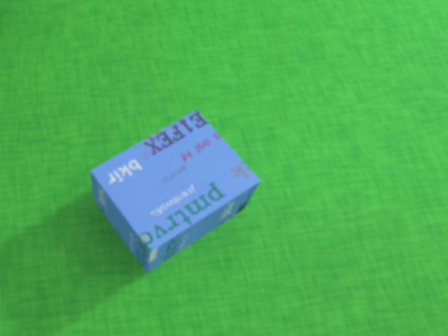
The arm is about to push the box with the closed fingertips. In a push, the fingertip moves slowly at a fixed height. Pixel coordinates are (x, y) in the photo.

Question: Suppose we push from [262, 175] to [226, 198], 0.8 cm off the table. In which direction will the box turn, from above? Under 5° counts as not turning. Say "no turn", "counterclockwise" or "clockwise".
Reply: clockwise
